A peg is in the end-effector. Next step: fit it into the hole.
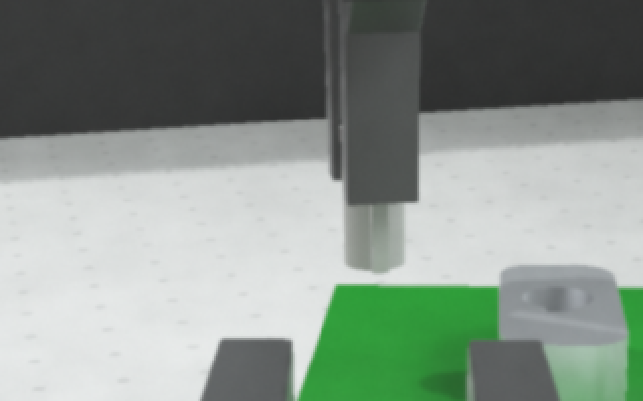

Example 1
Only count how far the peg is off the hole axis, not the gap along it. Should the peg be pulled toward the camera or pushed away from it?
pulled

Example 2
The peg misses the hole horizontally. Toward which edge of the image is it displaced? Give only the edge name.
left

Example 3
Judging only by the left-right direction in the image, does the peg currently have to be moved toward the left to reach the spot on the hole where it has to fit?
No

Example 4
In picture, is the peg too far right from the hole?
No
